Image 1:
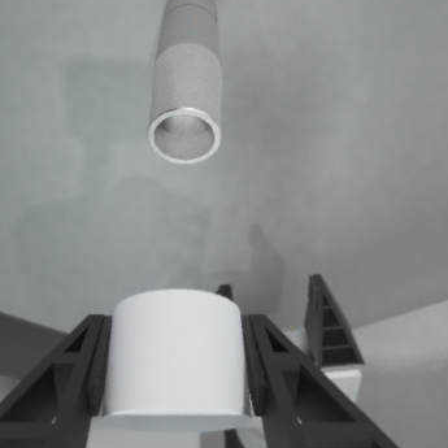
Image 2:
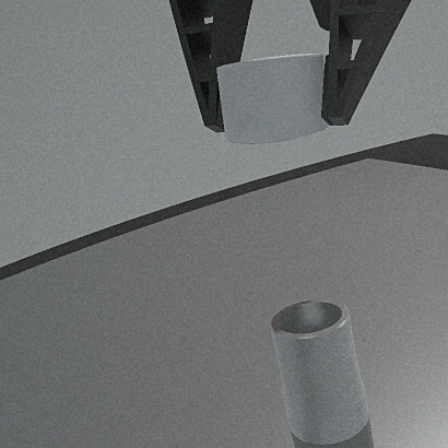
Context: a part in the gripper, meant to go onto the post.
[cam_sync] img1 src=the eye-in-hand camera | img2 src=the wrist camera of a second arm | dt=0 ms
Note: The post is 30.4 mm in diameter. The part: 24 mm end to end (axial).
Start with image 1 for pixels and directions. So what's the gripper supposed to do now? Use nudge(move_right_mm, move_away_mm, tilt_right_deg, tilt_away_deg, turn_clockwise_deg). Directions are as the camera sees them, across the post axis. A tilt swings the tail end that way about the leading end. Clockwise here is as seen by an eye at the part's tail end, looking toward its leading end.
nudge(-0.4, -2.2, -3, -3, 0)
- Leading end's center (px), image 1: (176, 315)
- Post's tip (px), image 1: (184, 138)
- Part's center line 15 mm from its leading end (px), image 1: (176, 378)
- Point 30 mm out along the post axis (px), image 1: (181, 195)
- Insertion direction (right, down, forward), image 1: [0.05, -0.69, 0.73]
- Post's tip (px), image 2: (309, 317)
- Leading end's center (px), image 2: (277, 131)
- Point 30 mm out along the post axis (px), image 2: (296, 242)
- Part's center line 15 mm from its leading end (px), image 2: (272, 86)
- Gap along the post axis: 70 mm
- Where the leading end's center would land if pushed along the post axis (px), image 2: (308, 320)
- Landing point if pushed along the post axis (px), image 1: (185, 142)
